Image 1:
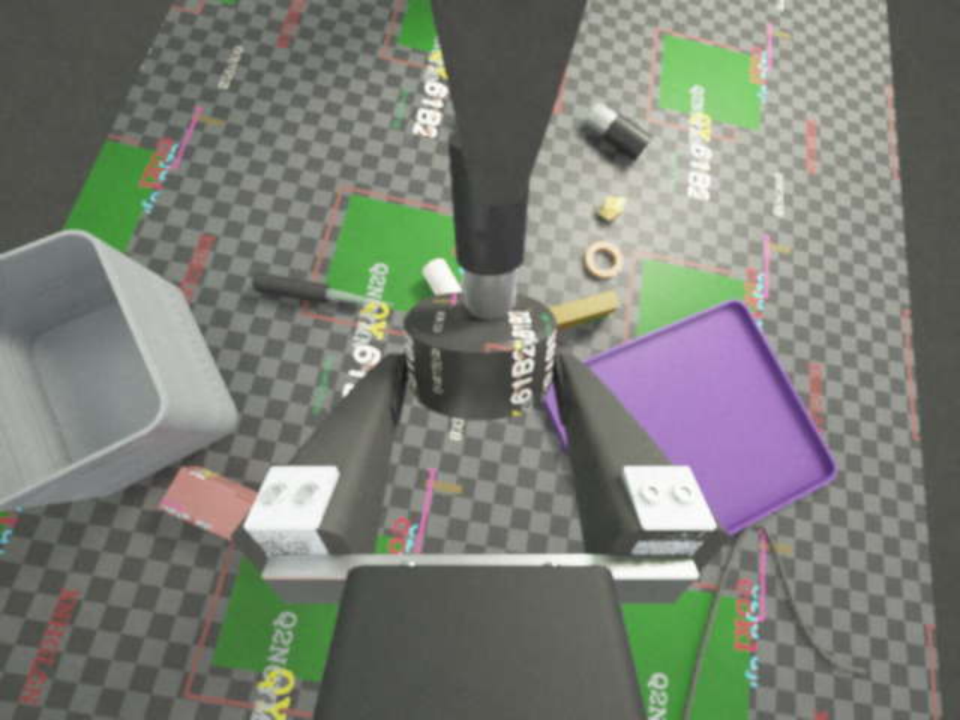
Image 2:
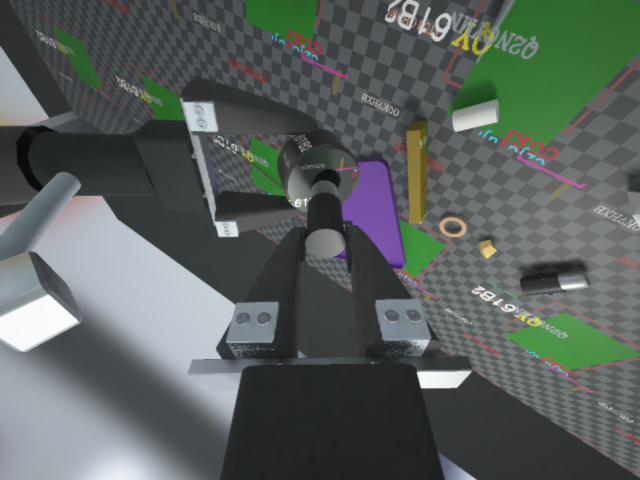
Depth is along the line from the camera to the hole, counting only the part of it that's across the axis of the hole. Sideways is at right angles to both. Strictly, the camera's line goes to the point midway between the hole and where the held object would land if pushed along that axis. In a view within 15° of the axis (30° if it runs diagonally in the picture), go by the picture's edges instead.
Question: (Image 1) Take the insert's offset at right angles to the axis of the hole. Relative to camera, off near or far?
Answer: Near
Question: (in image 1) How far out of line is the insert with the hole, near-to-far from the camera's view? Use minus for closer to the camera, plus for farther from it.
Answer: -2.8 mm
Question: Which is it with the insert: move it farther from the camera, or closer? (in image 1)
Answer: Move it farther from the camera, 2.8 mm.
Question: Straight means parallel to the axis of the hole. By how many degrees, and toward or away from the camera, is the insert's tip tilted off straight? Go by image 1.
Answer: 17.5 degrees, away from the camera.
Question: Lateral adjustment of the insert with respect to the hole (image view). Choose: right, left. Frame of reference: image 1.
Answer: Left
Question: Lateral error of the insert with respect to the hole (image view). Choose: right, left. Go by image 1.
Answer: Right
